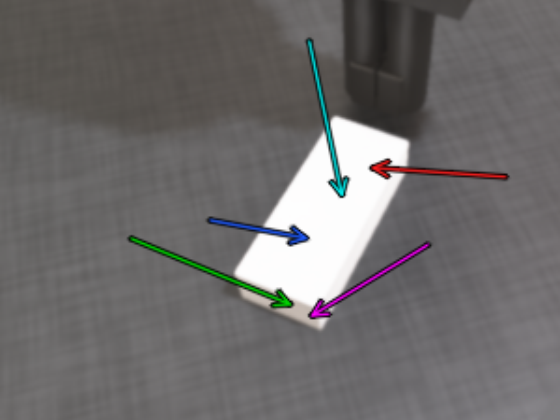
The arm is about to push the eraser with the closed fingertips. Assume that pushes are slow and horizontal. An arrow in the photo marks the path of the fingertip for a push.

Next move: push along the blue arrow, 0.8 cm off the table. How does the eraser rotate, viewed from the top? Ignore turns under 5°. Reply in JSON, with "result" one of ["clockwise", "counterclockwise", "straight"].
{"result": "counterclockwise"}
